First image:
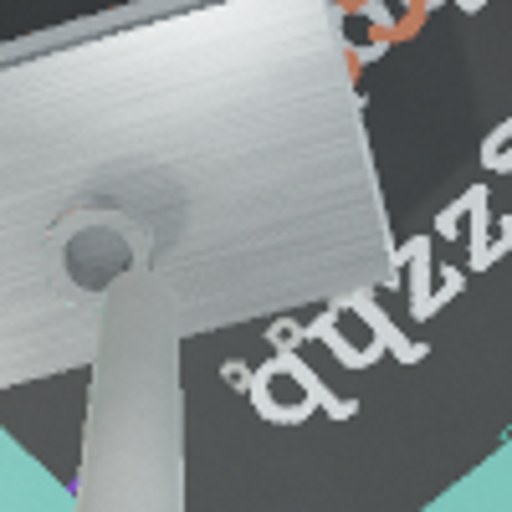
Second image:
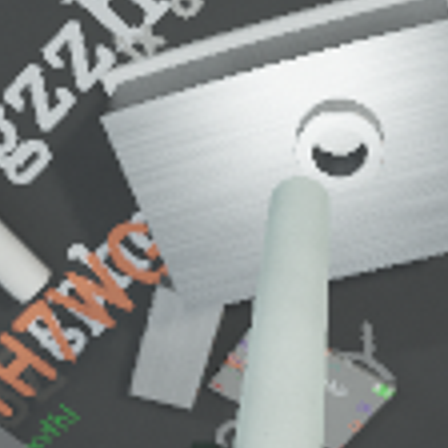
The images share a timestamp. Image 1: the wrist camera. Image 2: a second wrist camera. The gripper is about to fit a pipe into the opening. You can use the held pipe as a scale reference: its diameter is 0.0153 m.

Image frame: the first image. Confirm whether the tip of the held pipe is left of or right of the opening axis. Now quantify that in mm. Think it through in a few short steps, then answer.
Tip at [139, 305], opening at [97, 258]
Gap along the axis ≈ 31.5 mm
Pushed straight in, it lands at [142, 262]
Its miss has a component of 45.2 px right
Scale that way ≈ 4.48 px/mm
Offset = 45.2 / 4.48 = 10.1 mm
=> 10.1 mm right
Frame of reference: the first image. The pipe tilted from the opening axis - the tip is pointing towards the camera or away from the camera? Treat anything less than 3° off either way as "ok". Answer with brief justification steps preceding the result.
Tip at [139, 305]
50 mm back along its center line: [134, 409]
If it were straight, that would be at [130, 401]
The difference has a component of 7.8 px away from the camera
At about 5.67 px/mm, that's 7.8 / 5.67 = 1.4 mm
Its rear end leans asin(1.4 / 50) = 2° that way, so its tip points towards the camera
=> ok
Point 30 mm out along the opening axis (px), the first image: [89, 299]
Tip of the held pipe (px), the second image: [300, 203]
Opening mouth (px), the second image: [339, 152]
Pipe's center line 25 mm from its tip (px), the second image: [295, 253]
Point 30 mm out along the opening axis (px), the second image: [340, 204]
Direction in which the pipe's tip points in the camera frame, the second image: [0.06, -0.58, 0.81]
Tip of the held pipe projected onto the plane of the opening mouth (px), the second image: [303, 149]
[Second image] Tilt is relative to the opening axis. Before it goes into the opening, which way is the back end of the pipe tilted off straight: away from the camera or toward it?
The back end is tilted 2° toward the camera.
